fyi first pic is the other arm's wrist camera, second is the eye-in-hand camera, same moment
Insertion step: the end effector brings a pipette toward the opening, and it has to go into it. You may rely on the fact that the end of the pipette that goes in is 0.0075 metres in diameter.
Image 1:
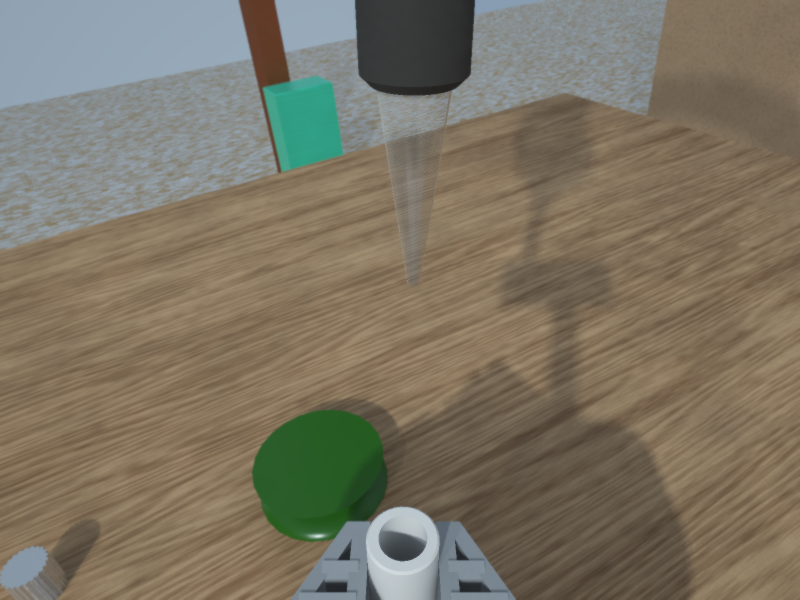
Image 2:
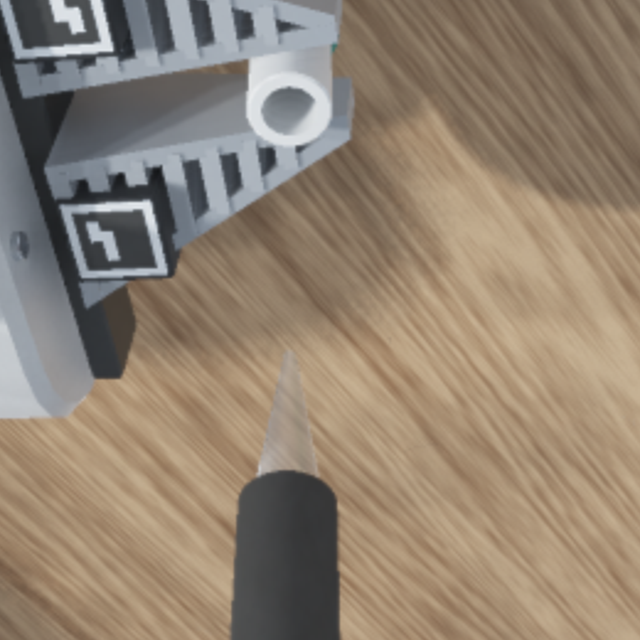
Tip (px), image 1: [413, 281]
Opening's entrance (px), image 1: [402, 537]
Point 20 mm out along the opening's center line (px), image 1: [402, 464]
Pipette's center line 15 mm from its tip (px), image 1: [414, 162]
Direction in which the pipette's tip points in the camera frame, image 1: [0.01, 0.82, 0.58]
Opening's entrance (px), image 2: [289, 111]
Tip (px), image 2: [290, 355]
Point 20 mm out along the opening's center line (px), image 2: [288, 186]
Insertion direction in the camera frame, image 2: [0.03, -0.62, 0.79]
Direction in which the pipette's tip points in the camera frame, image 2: [0.03, -0.62, 0.79]
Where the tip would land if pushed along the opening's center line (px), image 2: [293, 120]
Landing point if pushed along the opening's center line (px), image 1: [411, 535]

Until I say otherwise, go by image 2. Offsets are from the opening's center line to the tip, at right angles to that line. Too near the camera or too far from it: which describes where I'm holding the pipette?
Too far from it.

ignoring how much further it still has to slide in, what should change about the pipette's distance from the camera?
make it closer

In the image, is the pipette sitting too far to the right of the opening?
Yes

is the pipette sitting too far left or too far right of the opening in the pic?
too far right

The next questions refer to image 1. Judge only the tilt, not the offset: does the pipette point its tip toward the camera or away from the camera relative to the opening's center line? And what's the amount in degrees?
0°
